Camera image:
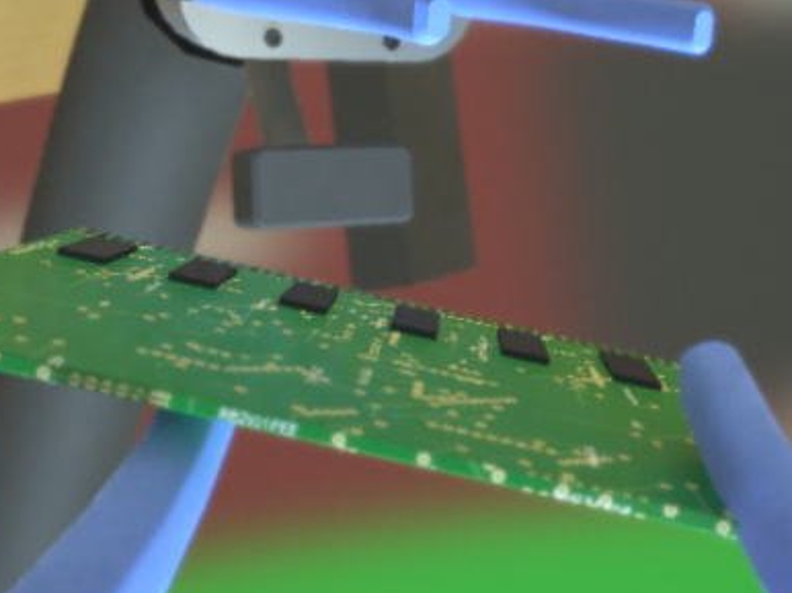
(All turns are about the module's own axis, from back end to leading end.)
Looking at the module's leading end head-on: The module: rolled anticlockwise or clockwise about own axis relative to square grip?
anticlockwise

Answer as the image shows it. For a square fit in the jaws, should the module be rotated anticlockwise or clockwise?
anticlockwise

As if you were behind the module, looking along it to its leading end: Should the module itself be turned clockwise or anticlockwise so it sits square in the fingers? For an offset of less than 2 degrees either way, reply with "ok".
anticlockwise
